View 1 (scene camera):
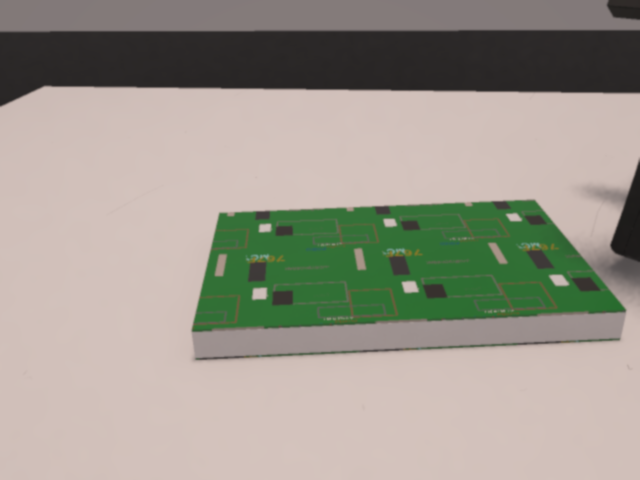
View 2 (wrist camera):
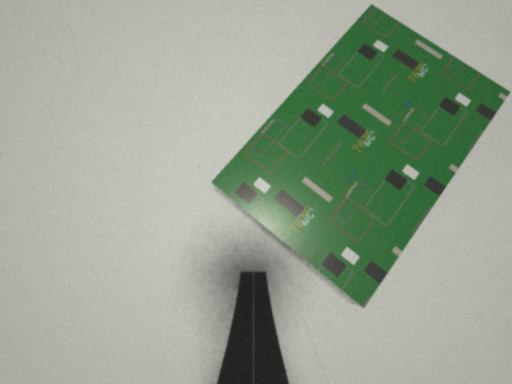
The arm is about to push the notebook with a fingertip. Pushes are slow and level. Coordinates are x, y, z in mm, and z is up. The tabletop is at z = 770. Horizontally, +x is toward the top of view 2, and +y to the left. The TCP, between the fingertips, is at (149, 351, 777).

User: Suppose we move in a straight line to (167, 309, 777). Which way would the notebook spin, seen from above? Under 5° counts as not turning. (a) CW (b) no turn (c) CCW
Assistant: c

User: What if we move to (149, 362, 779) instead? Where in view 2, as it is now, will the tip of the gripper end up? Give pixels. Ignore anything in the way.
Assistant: (230, 276)

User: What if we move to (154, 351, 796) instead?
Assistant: (253, 268)

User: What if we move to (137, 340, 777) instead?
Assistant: (277, 302)
